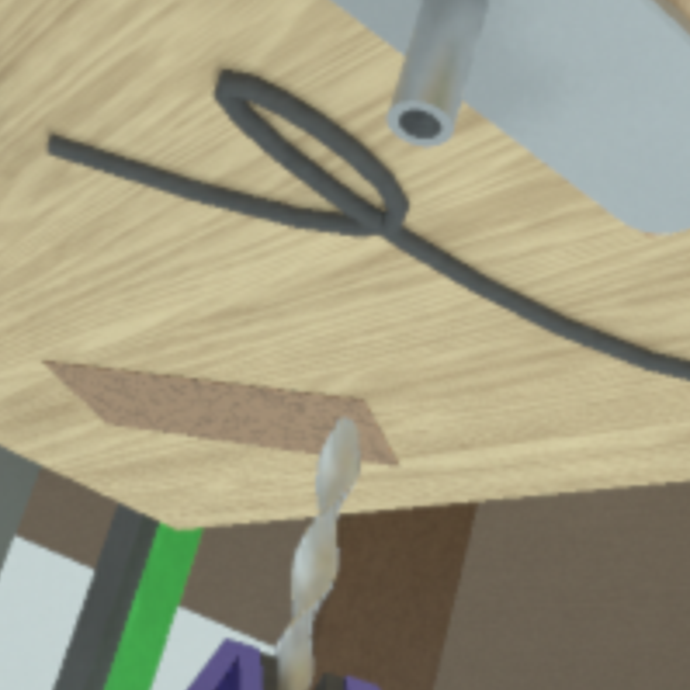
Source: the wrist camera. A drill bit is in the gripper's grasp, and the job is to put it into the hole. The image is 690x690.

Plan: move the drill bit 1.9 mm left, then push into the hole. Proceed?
No. Swing the drill bit's tail end 2° left and 5° to the far side, pivoting on its leading end. Then make that move, and push it straight in.
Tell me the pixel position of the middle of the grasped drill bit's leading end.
[348, 427]
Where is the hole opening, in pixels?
[419, 124]
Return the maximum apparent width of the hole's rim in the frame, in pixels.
44 px
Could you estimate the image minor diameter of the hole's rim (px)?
28 px
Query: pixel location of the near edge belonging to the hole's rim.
[423, 110]
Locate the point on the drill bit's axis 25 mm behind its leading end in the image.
[298, 638]
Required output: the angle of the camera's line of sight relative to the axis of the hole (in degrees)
53°
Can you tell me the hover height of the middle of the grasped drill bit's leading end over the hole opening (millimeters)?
41.2 mm
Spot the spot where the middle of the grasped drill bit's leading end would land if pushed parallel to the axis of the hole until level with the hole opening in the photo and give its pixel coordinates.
[433, 130]
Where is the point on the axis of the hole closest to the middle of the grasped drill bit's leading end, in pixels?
[333, 421]
